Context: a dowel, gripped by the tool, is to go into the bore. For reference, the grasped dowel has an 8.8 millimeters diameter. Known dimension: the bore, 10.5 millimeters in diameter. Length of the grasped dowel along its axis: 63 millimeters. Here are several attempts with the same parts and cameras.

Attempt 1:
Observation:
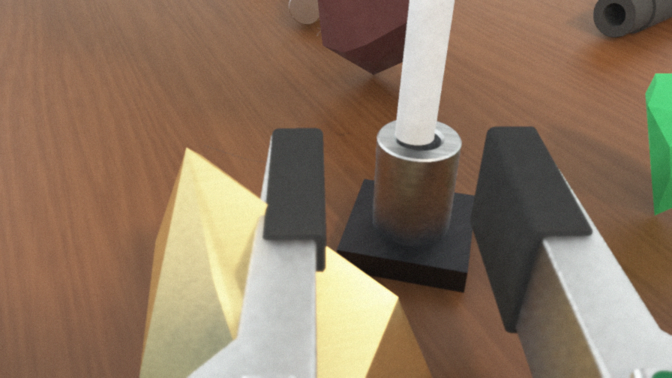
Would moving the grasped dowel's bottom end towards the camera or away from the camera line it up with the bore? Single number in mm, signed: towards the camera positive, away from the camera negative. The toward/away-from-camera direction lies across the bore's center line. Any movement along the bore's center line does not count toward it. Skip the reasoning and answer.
-4

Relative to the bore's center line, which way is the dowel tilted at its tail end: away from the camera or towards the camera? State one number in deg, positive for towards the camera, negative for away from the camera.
-3

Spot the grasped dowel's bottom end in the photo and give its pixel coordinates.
[414, 135]

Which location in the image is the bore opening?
[419, 137]

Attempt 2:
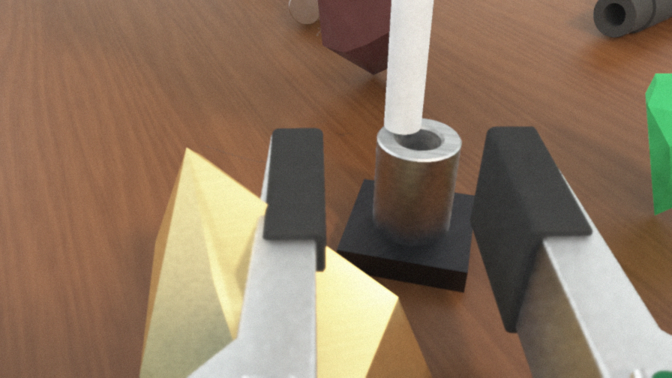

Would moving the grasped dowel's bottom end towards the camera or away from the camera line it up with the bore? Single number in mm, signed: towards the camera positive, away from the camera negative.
+5

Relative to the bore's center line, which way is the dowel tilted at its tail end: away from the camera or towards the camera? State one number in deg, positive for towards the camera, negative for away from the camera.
0

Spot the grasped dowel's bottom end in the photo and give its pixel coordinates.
[402, 125]

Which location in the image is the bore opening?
[419, 137]

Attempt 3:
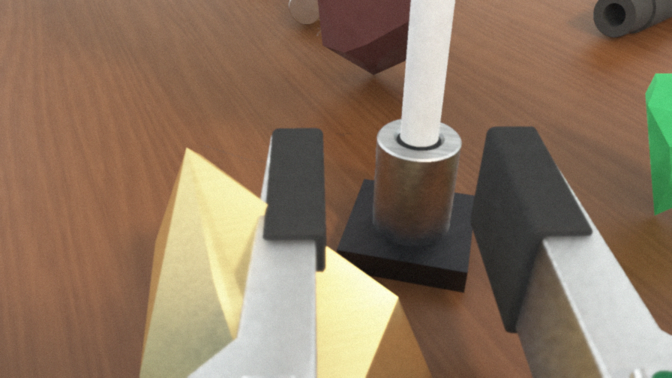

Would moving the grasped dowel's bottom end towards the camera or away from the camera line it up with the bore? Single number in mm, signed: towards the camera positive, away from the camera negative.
0

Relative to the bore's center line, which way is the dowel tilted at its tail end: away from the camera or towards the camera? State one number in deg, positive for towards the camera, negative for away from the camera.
0

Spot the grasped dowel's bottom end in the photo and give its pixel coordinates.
[419, 136]

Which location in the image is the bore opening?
[419, 137]

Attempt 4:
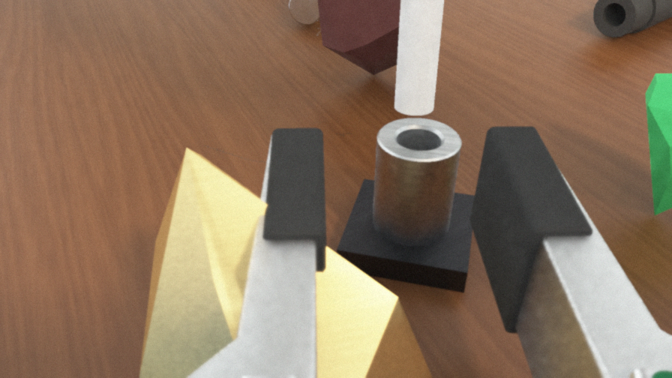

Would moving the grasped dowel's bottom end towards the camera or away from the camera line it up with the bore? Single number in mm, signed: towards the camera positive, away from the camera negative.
0

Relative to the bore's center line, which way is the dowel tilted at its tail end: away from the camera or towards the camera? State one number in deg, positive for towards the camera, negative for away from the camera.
-4

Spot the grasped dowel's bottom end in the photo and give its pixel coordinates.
[413, 107]

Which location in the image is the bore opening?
[419, 137]

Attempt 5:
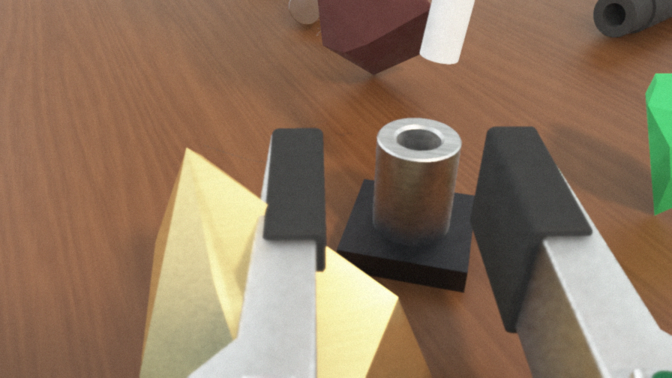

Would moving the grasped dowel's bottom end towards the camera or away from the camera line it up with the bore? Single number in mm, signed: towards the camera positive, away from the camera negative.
+7

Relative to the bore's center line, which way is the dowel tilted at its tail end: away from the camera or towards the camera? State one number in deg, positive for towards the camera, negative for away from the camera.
-5

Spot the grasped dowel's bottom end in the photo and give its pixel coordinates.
[439, 56]

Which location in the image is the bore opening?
[419, 137]

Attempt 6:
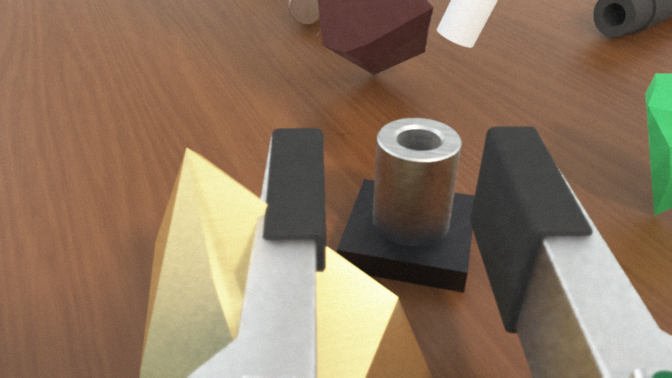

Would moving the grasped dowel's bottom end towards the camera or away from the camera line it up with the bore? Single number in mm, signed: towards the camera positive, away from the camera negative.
+7

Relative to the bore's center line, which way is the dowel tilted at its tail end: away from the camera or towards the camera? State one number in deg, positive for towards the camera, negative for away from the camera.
-7

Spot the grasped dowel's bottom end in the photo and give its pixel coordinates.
[455, 37]

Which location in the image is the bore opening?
[419, 137]

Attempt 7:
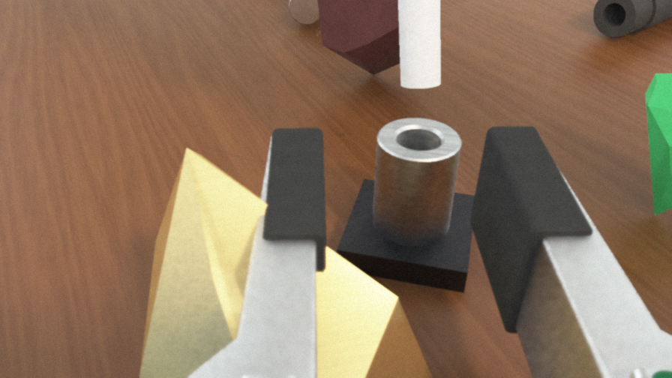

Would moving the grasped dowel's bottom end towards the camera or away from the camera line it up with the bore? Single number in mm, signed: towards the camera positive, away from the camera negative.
+1

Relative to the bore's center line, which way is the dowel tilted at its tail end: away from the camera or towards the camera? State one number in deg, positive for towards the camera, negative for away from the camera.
-13

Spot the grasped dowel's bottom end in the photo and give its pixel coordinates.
[420, 84]

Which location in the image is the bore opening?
[419, 137]
